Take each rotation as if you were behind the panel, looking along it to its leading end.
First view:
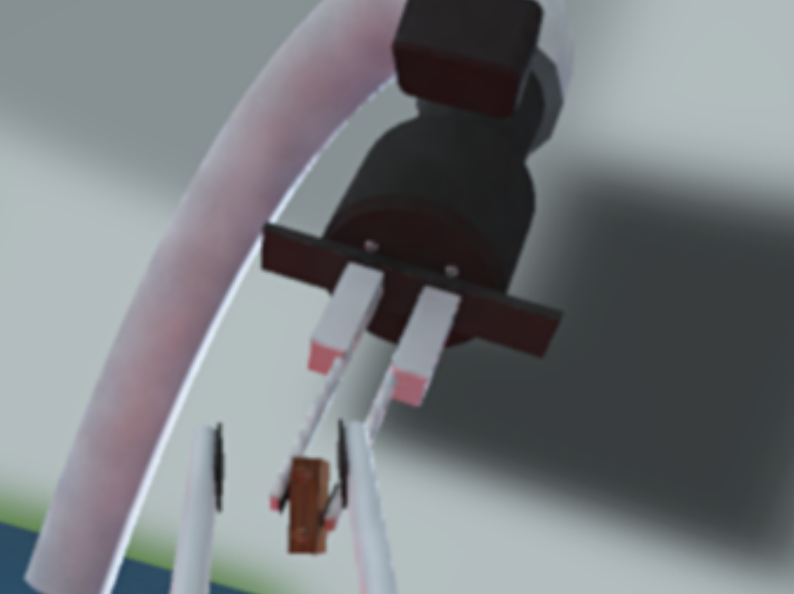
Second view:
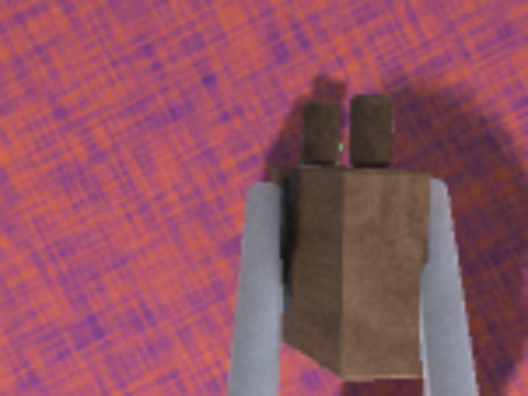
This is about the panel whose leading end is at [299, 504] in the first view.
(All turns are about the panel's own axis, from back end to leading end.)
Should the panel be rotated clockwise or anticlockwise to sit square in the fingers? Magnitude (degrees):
18 degrees anticlockwise
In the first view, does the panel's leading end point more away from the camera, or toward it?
toward
